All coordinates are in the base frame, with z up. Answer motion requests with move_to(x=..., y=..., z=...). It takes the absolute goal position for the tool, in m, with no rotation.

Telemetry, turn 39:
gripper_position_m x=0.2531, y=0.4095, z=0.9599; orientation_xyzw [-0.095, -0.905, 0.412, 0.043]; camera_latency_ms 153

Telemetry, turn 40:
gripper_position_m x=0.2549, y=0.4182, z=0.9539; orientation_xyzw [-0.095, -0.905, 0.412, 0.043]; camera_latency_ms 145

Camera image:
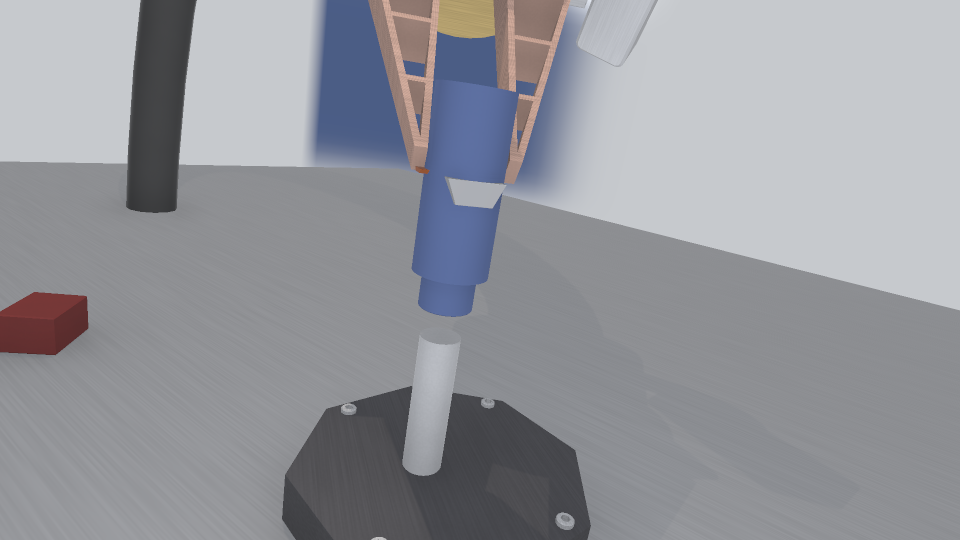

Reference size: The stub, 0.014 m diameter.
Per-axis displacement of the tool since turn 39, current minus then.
x=0.0018, y=0.0087, z=-0.0060

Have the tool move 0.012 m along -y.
move_to(x=0.2549, y=0.4062, z=0.9539)

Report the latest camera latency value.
145 ms

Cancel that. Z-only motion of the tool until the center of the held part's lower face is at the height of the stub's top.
move_to(x=0.2549, y=0.4182, z=0.9433)
